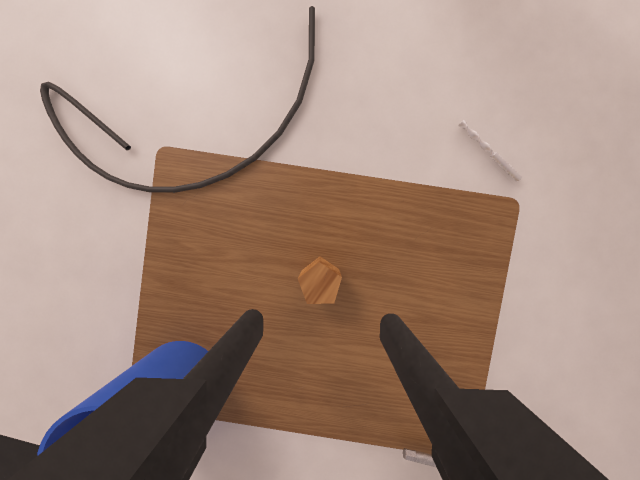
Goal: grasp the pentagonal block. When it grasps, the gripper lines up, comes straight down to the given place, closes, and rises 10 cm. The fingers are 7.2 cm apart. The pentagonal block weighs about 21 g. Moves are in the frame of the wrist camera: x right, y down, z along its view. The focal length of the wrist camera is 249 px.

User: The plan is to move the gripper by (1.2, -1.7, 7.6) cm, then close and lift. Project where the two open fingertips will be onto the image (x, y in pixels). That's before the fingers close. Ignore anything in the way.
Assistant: (295, 279) and (373, 281)

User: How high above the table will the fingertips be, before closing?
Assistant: 1.2 cm

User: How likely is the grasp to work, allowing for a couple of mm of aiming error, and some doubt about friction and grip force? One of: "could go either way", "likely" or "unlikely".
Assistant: likely

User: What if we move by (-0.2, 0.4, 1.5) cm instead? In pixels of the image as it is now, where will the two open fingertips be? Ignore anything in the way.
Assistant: (265, 323) and (371, 327)

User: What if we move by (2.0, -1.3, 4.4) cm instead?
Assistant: (301, 290) and (391, 293)

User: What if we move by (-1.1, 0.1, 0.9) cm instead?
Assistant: (249, 322) and (359, 325)

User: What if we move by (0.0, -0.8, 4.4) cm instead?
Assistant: (276, 296) and (366, 299)

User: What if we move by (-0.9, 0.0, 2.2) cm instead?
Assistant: (258, 315) and (360, 318)

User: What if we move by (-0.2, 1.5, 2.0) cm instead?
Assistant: (266, 337) and (369, 341)

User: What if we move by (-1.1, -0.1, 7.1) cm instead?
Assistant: (268, 297) and (348, 299)

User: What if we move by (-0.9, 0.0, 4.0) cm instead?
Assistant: (263, 308) and (355, 311)
